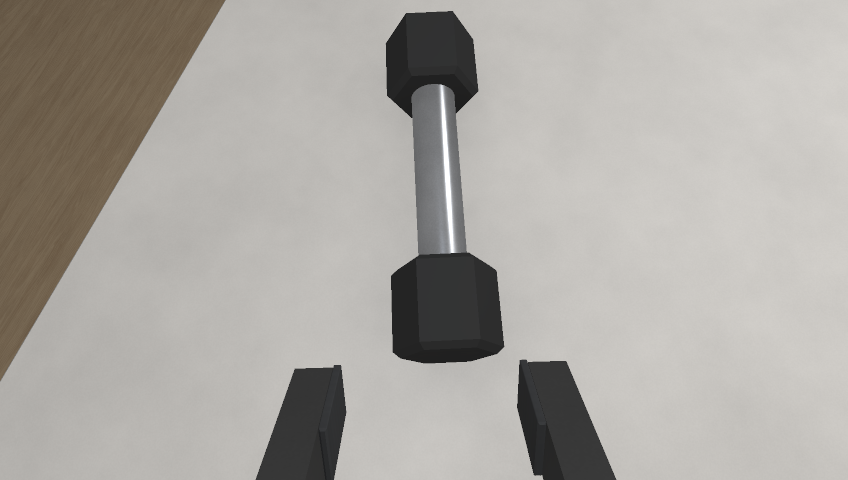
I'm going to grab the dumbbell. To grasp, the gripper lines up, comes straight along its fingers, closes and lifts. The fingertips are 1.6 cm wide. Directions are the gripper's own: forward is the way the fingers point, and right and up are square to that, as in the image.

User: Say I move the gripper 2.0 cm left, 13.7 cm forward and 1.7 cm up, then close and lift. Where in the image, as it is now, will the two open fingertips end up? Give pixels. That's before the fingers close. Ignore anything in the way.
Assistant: (338, 183) and (433, 180)

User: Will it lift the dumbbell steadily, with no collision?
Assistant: No
